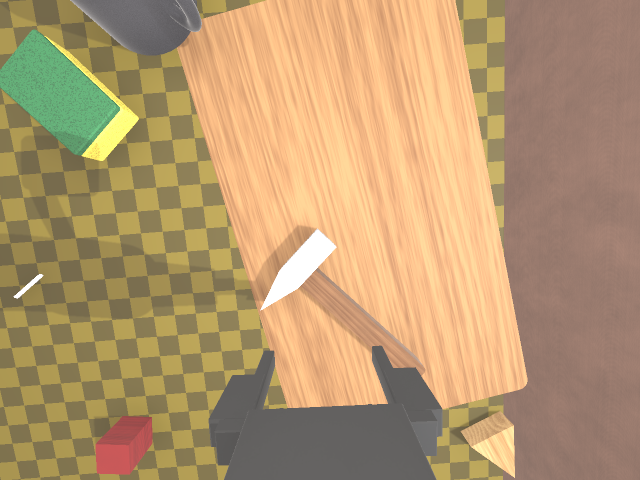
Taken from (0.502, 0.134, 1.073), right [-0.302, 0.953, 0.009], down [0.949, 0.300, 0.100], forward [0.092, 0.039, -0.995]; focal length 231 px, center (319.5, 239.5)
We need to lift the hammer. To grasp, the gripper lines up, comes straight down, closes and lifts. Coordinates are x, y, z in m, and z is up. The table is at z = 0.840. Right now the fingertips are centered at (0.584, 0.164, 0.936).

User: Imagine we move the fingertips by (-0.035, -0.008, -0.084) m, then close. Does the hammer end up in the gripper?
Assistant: No
